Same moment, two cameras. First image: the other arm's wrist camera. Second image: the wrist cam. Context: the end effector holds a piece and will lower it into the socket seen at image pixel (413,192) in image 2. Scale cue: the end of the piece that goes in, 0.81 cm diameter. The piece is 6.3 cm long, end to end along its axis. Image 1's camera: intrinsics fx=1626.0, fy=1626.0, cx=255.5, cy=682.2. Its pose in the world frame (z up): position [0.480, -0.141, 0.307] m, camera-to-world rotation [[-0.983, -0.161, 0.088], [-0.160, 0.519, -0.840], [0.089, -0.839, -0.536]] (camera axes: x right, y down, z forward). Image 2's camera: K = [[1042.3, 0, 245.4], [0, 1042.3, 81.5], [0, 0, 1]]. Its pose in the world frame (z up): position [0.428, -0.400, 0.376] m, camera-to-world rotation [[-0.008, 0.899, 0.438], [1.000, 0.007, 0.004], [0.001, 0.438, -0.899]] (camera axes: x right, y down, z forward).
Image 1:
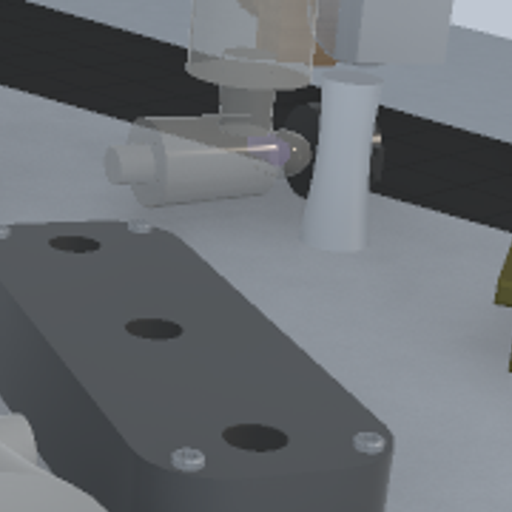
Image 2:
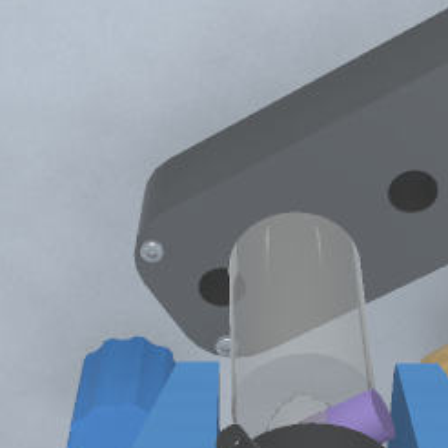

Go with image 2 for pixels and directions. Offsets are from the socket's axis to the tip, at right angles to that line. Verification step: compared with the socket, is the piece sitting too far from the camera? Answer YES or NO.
NO

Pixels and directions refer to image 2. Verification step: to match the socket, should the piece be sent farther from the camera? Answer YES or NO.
YES

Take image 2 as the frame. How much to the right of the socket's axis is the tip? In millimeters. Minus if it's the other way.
-20

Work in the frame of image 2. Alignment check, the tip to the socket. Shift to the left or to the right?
Right

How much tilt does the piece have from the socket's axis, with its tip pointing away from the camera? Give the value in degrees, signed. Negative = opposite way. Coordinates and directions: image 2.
0
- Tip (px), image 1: [244, 130]
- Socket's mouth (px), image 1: [153, 328]
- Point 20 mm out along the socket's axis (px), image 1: [161, 194]
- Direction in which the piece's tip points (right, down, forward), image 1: [-0.09, 0.84, 0.54]
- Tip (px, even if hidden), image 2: [292, 235]
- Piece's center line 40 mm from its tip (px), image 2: [306, 432]
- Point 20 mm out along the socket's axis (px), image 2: [431, 259]
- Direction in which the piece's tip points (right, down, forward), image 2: [0.00, -0.44, 0.90]
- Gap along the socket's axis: 25 mm
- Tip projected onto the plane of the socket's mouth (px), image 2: [286, 152]
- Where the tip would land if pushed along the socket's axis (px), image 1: [231, 288]
